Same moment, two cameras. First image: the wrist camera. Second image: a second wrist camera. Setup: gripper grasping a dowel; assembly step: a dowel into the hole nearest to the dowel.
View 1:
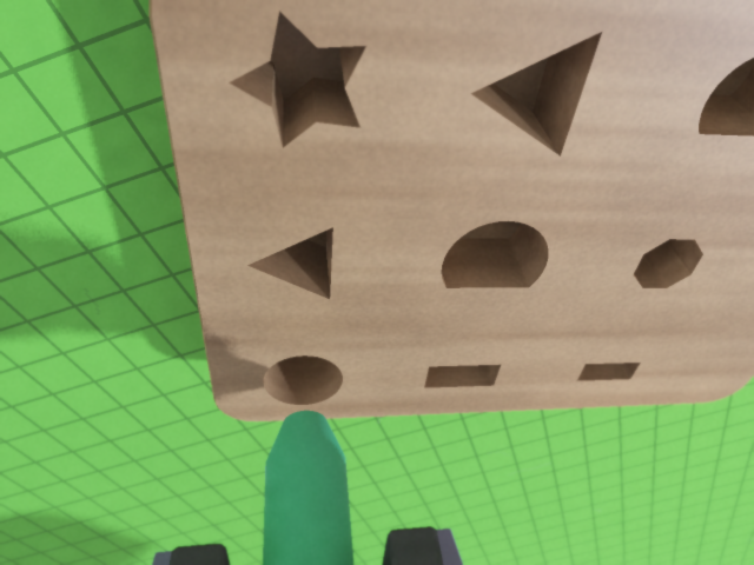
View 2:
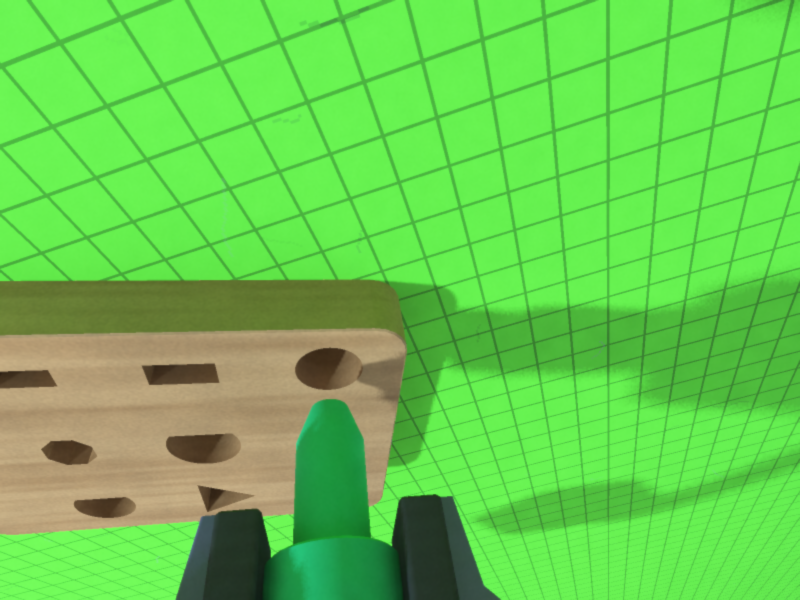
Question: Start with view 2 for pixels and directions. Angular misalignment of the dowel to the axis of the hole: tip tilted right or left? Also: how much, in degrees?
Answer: 0°
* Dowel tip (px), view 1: (305, 423)
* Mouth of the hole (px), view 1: (303, 381)
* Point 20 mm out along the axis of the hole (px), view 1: (305, 483)
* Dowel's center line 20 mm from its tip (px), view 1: (308, 540)
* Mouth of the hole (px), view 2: (329, 369)
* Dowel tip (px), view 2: (329, 409)
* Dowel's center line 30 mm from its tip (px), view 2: (333, 573)
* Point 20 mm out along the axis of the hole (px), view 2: (331, 456)
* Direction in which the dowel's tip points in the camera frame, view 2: [-0.12, -0.69, 0.71]
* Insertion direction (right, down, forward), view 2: [-0.12, -0.69, 0.71]
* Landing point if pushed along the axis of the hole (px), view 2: (328, 371)
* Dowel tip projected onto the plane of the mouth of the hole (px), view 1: (304, 379)
